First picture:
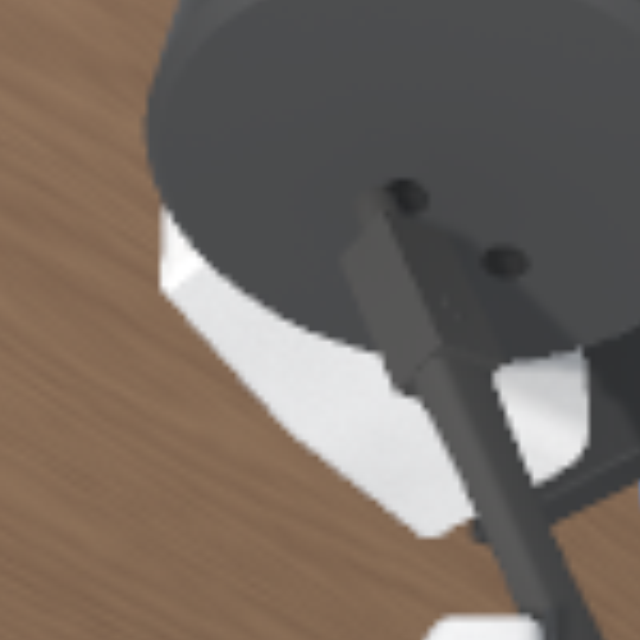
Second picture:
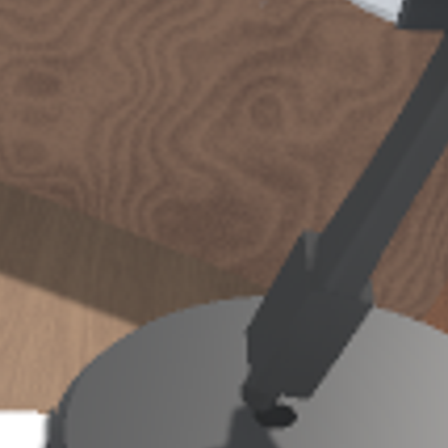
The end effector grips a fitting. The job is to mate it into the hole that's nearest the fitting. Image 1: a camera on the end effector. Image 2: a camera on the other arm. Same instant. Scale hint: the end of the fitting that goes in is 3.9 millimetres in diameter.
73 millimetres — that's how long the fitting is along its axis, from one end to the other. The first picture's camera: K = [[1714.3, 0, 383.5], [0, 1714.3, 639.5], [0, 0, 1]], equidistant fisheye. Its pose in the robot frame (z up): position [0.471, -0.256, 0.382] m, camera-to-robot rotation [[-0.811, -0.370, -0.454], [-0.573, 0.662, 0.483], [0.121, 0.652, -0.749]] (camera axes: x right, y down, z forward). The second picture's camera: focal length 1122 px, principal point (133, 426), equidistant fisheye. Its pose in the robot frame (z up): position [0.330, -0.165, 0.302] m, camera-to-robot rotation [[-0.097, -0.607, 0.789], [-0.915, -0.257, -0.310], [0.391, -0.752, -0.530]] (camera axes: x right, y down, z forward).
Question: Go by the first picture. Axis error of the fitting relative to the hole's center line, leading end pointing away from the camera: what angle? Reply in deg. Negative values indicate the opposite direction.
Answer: 3.2

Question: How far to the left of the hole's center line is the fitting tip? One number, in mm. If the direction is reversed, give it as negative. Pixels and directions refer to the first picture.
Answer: 2.6

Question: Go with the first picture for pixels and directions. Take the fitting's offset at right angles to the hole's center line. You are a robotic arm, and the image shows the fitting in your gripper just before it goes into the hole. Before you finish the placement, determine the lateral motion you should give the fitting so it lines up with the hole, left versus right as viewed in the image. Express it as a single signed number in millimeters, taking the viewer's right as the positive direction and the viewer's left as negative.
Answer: +2.6 mm
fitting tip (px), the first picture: (373, 201)
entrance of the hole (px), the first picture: (404, 197)
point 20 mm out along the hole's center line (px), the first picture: (376, 375)
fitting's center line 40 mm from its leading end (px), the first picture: (537, 574)
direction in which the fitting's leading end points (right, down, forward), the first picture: [-0.31, -0.82, 0.48]
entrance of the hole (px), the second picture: (275, 415)
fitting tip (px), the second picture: (257, 396)
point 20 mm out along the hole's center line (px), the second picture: (288, 238)
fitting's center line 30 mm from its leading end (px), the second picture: (383, 193)
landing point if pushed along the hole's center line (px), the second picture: (256, 403)
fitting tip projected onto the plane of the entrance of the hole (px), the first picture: (374, 194)

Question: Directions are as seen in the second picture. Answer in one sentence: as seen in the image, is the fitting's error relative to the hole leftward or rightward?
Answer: Its error is leftward.

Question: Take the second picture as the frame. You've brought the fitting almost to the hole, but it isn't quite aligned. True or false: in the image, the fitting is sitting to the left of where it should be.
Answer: True
